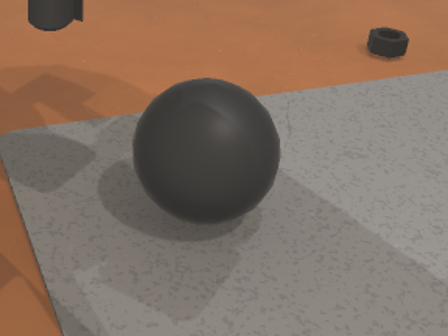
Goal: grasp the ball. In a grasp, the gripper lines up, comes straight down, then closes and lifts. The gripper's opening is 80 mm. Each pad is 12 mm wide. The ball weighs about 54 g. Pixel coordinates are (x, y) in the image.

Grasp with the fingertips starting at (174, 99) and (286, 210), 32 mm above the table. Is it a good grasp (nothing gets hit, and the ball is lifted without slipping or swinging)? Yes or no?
Yes
